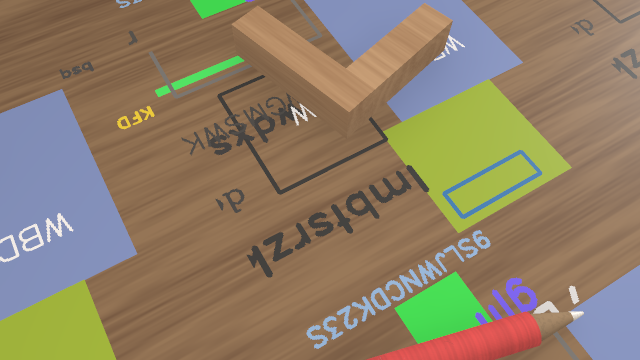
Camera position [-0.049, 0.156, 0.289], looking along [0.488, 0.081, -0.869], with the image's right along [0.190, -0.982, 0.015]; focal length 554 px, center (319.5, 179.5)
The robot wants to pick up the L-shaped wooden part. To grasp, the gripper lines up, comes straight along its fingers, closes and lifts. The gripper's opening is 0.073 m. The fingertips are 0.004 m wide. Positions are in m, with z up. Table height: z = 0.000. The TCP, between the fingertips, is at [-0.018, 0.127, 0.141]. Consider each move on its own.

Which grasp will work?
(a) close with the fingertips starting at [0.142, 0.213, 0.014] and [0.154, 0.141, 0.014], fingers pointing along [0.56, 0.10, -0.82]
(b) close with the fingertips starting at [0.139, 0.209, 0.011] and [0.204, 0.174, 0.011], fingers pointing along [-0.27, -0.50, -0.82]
(b)

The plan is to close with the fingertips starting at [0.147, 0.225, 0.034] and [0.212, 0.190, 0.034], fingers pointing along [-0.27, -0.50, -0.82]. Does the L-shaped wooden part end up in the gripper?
No.

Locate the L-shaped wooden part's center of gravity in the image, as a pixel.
[343, 65]

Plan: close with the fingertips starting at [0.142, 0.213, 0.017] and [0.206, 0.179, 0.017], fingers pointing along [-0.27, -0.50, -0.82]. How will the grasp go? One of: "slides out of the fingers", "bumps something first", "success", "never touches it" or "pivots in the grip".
success

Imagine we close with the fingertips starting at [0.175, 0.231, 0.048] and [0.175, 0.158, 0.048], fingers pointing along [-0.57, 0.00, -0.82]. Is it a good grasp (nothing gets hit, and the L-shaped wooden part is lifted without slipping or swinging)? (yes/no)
no

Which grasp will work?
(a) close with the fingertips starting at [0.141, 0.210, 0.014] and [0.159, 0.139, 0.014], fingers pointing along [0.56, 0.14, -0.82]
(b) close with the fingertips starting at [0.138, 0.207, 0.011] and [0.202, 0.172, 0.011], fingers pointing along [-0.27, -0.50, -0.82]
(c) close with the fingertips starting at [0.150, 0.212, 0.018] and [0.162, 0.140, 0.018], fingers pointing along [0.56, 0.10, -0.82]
(b)

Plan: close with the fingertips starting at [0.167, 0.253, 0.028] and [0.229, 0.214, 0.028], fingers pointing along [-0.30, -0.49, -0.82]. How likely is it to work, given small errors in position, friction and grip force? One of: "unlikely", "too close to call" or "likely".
too close to call

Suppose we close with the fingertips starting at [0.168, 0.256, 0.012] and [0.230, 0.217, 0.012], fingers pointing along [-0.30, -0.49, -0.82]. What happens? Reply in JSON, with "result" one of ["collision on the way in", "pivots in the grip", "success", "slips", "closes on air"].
{"result": "success"}

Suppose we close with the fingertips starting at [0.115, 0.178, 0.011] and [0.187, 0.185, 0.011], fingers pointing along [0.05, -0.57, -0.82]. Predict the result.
A finger hits the L-shaped wooden part on the way in.

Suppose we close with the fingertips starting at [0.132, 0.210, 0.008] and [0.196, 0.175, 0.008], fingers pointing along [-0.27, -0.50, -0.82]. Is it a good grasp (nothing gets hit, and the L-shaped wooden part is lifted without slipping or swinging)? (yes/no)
yes

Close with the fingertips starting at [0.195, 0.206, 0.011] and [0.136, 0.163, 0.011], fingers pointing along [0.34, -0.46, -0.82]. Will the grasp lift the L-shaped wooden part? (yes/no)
no
